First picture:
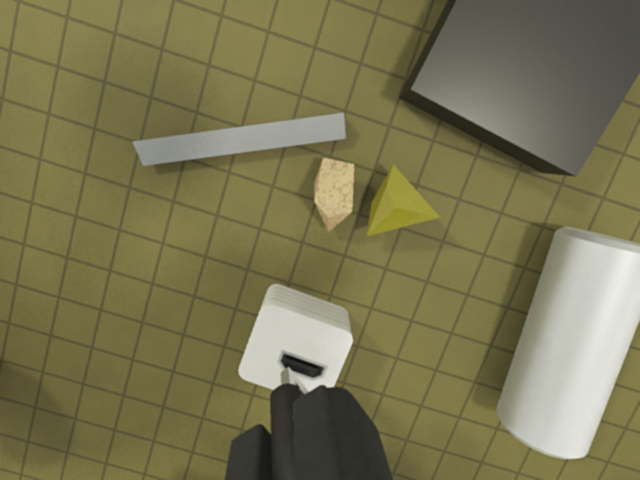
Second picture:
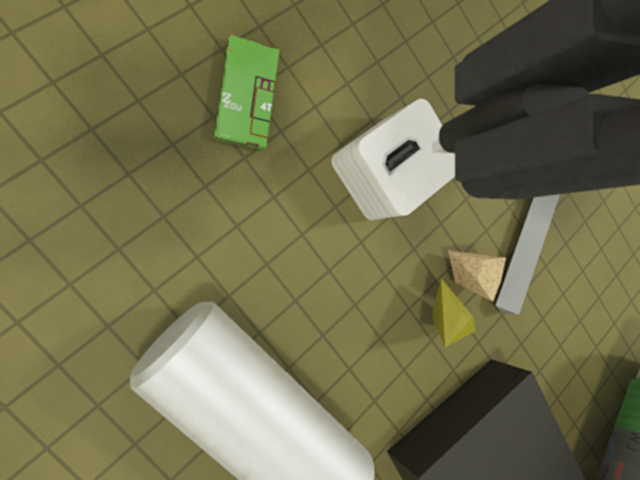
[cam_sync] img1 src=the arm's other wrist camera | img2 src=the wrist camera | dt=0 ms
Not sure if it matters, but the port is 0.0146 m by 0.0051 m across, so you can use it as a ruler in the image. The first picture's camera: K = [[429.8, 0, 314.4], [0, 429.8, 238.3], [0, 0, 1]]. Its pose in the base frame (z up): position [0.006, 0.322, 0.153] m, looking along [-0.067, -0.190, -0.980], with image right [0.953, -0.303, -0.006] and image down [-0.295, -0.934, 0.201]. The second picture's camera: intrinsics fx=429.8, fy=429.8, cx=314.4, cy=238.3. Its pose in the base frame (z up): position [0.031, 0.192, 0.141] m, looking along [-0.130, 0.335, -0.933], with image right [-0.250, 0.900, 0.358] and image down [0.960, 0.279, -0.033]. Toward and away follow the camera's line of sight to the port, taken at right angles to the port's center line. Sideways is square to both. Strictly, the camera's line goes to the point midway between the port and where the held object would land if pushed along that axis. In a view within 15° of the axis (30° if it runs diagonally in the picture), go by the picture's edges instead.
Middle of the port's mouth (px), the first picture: [301, 366]
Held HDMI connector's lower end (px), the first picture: [295, 387]
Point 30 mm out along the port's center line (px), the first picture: [297, 422]
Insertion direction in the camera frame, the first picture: [0.01, -0.20, 0.98]
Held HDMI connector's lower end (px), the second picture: [454, 146]
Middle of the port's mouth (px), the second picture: [401, 154]
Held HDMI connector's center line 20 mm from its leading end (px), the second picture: [497, 128]
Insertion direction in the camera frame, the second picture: [-0.36, 0.03, 0.93]
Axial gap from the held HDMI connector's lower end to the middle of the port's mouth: 20.5 mm
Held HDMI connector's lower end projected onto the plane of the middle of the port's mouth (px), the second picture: [413, 160]
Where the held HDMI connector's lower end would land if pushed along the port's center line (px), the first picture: [298, 353]

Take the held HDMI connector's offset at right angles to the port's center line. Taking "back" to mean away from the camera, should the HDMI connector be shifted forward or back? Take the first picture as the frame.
back

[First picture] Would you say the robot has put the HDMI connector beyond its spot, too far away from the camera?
No

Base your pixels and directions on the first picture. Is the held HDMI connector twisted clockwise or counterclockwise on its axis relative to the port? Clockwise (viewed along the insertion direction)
Clockwise

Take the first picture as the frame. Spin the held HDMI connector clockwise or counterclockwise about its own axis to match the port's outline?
Counterclockwise

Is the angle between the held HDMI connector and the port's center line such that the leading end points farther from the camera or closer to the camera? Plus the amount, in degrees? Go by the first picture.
6.8° closer

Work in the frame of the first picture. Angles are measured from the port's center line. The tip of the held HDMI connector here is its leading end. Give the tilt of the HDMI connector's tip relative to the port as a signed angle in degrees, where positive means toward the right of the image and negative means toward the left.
-7.8°

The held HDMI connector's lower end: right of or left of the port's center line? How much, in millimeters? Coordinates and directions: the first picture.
1.2 mm left

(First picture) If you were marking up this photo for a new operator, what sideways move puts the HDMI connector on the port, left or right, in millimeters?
Right, 1.2 mm

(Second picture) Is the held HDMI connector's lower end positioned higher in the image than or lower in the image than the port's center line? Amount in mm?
3.3 mm lower

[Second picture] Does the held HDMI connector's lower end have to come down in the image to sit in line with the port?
No

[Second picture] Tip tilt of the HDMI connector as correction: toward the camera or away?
As correction, the tip should be tilted 10.2° toward the camera.

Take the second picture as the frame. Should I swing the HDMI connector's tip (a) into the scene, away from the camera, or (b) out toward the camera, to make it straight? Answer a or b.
b

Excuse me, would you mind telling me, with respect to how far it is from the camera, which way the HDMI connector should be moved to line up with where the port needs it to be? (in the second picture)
Nearer the camera
